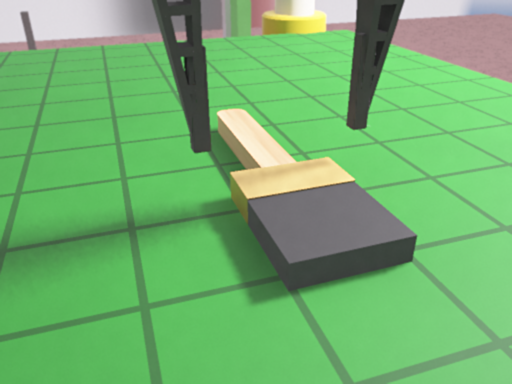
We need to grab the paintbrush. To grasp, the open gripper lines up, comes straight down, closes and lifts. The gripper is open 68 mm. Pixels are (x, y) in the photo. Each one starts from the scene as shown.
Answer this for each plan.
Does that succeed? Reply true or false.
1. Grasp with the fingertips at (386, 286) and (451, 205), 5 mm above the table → false
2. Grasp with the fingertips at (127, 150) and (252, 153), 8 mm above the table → false
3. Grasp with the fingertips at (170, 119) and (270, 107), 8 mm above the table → false
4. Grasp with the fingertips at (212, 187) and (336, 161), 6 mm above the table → true
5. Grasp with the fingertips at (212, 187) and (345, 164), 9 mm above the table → true
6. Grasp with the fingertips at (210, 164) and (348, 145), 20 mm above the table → false
